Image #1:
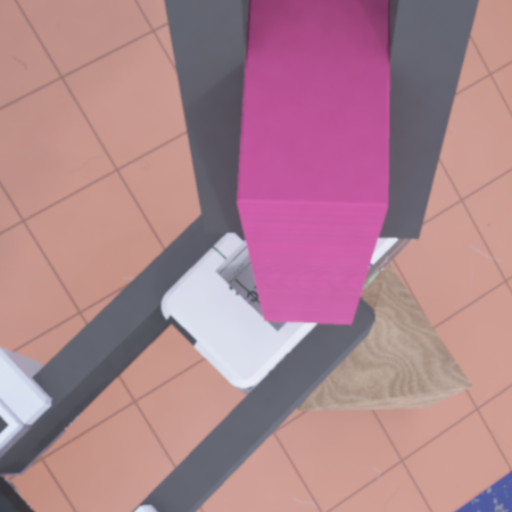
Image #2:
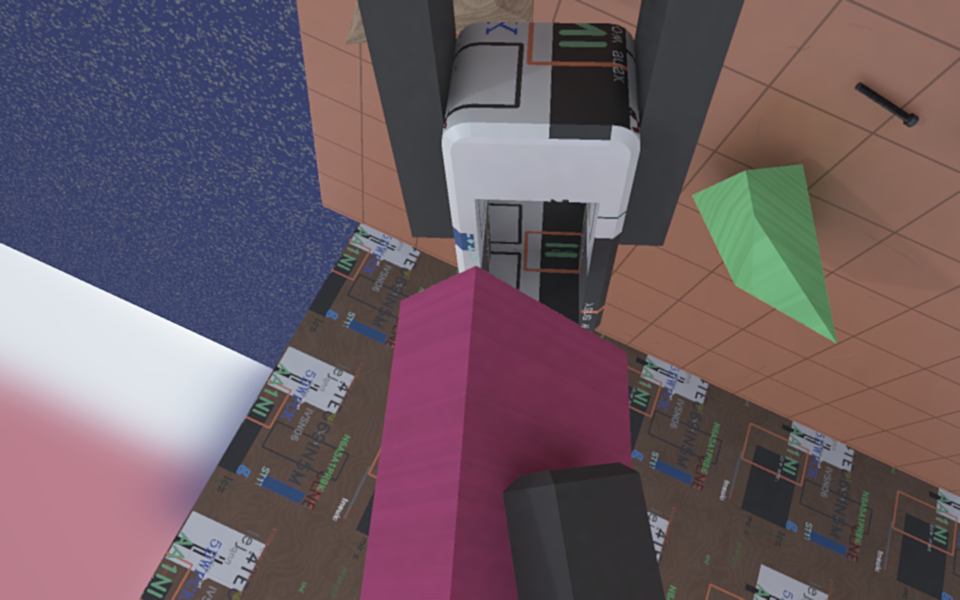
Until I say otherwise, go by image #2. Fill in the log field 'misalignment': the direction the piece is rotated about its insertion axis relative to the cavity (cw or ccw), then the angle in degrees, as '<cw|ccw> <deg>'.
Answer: ccw 42
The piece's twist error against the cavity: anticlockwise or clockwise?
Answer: The twist error is anticlockwise.
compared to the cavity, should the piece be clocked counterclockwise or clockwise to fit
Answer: clockwise
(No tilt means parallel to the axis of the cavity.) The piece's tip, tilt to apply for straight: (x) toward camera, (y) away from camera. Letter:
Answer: y
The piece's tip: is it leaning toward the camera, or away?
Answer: toward
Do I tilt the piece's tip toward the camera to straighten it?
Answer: No.
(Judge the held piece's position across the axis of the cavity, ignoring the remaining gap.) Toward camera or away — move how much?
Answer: 1.9 mm away from the camera.
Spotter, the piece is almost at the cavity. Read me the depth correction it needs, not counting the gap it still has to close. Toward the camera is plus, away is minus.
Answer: -1.9 mm
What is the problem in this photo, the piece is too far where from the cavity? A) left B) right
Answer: A
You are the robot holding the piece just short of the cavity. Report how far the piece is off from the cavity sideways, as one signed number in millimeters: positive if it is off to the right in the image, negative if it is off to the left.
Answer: -2.1 mm
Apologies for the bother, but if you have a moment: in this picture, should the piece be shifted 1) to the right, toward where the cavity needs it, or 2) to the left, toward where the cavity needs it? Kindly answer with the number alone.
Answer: 1
